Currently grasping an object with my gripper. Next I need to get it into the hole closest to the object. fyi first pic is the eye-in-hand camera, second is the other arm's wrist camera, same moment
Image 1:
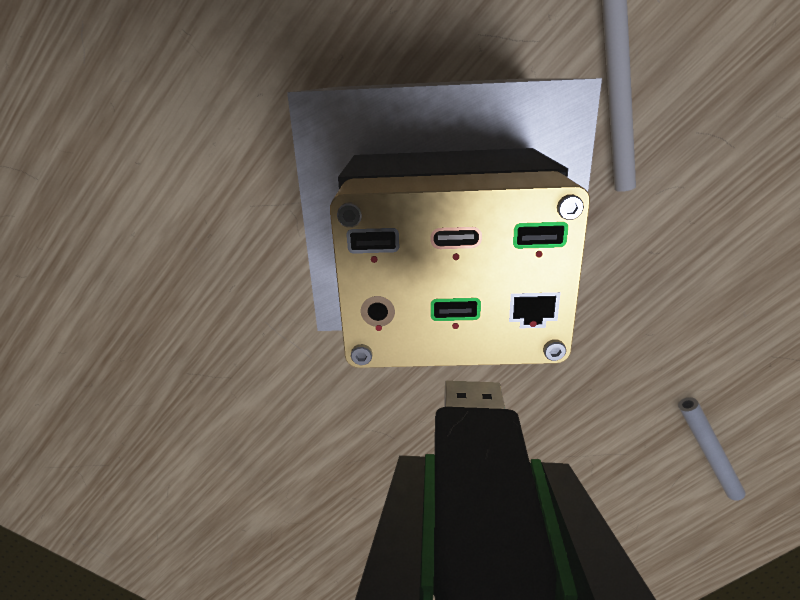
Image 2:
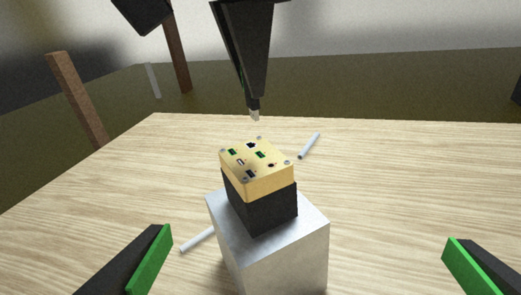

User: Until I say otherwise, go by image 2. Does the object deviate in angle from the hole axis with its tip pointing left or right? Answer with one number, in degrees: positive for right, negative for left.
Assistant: 0

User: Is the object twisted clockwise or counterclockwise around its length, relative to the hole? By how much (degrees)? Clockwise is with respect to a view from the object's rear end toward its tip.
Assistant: clockwise, 2 degrees

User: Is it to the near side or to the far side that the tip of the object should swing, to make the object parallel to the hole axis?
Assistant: near side

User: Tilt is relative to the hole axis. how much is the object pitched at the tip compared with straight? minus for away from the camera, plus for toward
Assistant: -3°

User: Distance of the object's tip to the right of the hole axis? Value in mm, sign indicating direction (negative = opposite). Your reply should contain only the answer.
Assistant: -0.3

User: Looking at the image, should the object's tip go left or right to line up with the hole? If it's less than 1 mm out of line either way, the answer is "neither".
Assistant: neither
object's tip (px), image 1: (471, 389)
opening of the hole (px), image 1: (455, 309)
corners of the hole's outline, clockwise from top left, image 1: (434, 302), (477, 300), (476, 316), (434, 317)
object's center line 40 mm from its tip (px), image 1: (489, 547)
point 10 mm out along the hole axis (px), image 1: (458, 325)
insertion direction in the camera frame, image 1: [0.02, -0.42, 0.91]
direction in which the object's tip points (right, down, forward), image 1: [0.07, -0.40, 0.91]
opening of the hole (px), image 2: (260, 154)
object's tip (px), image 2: (254, 118)
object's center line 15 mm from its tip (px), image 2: (252, 104)
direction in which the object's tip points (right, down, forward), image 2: [0.11, 0.81, 0.57]
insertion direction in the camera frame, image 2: [0.11, 0.85, 0.52]
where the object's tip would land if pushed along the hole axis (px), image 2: (259, 154)
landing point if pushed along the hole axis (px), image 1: (456, 308)
